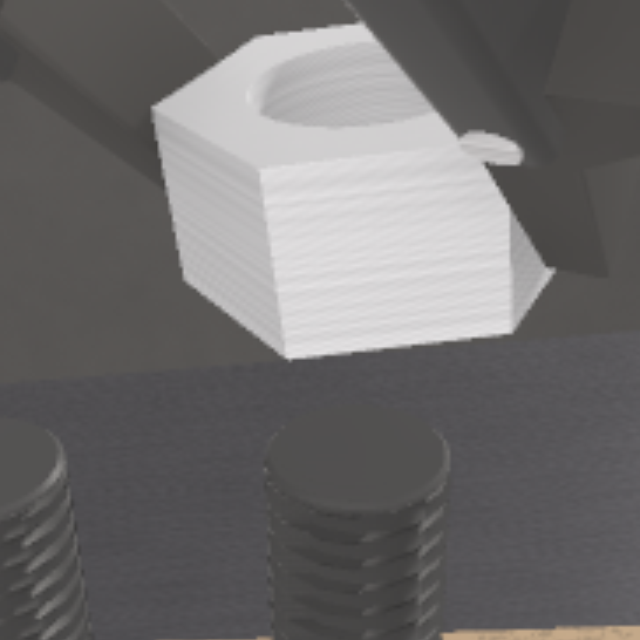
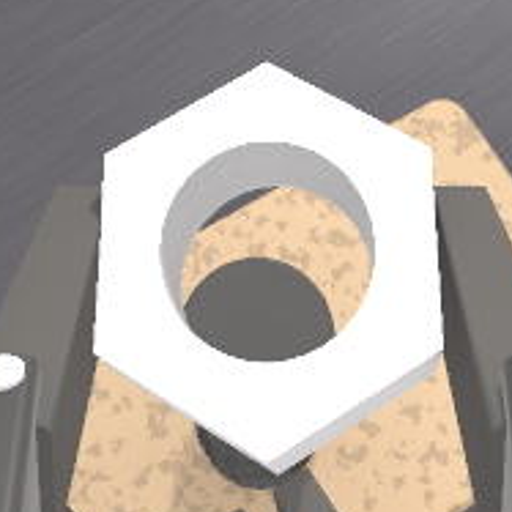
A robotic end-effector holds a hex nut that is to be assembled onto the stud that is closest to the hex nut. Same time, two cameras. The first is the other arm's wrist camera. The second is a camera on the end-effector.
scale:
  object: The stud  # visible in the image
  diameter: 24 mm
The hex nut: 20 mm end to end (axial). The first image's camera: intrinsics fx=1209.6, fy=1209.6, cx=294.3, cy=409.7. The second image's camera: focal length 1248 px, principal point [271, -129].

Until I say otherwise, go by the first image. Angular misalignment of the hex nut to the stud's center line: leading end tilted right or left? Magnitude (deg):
right, 5°

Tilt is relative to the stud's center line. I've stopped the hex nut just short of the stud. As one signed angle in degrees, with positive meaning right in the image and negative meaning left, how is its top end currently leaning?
-5°

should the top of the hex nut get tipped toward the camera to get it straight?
no

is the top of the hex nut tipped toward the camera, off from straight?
yes

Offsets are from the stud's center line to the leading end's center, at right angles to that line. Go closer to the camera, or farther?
Farther.

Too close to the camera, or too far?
Too close.
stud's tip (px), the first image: [357, 450]
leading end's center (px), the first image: [381, 258]
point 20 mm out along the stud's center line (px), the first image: [357, 305]
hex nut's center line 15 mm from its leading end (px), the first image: [370, 130]
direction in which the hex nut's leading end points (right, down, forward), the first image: [0.12, 0.82, 0.56]
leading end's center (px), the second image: [277, 282]
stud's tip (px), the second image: [256, 335]
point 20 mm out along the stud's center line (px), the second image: [254, 296]
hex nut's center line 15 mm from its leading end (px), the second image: [269, 257]
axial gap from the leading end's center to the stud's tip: 26.5 mm
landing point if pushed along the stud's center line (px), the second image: [276, 334]
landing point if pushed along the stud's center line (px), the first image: [378, 456]

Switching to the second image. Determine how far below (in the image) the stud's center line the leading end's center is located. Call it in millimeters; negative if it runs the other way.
0.0

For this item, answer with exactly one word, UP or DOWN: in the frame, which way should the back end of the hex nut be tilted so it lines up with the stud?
UP
